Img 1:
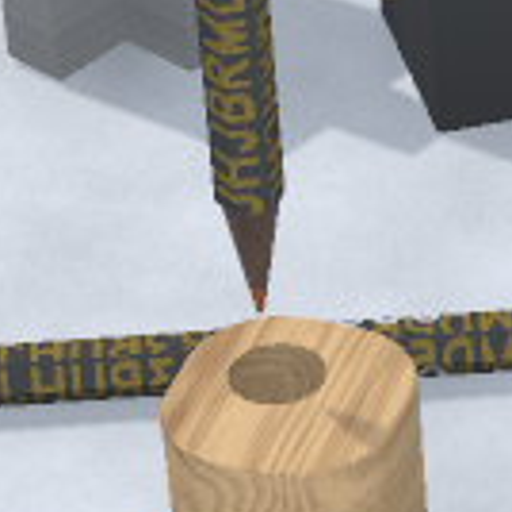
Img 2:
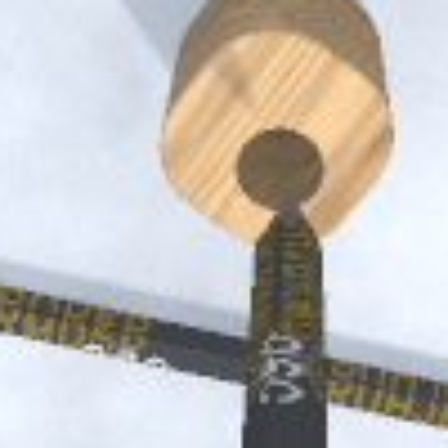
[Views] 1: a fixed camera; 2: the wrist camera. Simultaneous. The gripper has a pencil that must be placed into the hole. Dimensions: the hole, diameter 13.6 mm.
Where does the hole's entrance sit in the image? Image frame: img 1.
x=277, y=373
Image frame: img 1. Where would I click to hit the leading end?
x=260, y=311
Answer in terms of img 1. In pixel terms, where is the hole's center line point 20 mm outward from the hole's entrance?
x=266, y=256
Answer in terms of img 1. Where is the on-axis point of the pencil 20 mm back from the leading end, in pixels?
x=249, y=191
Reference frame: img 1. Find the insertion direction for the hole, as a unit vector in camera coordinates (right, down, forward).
[-0.06, 0.77, 0.63]
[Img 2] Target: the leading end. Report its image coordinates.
x=289, y=195
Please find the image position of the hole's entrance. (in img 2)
x=280, y=169
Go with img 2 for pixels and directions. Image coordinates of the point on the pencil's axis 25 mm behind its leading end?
x=288, y=264
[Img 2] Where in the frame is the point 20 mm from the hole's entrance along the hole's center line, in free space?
x=278, y=219
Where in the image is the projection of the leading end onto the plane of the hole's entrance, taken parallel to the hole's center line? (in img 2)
x=290, y=168
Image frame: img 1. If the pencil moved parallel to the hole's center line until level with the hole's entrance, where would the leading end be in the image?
x=266, y=377
